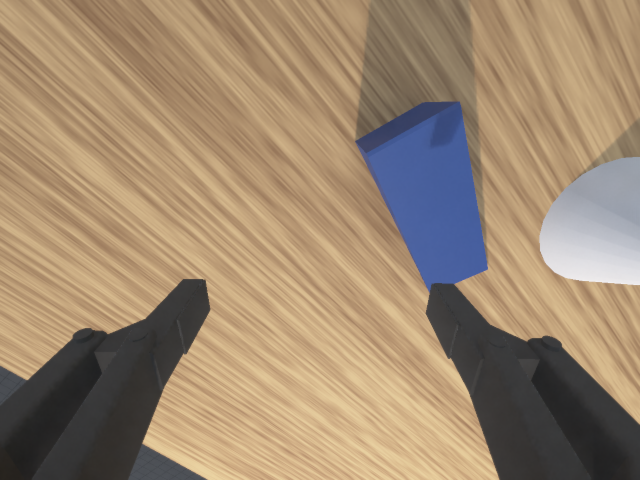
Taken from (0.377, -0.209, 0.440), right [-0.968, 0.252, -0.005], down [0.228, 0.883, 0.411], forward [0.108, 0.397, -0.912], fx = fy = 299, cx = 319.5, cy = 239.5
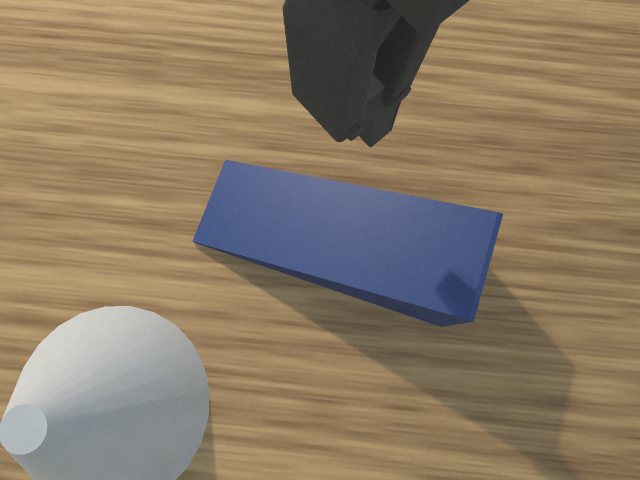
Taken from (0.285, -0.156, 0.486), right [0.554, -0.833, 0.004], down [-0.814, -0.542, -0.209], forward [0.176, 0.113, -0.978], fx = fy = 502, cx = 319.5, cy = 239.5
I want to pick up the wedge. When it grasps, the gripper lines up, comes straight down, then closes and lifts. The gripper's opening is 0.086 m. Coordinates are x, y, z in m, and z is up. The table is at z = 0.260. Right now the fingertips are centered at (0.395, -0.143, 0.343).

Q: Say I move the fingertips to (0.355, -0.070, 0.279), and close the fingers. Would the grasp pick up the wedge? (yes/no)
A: no

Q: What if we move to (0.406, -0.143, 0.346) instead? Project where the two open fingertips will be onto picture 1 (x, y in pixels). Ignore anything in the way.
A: (179, 306) and (403, 309)

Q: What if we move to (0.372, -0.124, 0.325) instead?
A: (284, 296) and (470, 299)

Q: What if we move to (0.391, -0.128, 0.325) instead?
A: (243, 298) and (429, 301)

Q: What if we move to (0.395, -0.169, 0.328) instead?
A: (194, 221) and (409, 225)
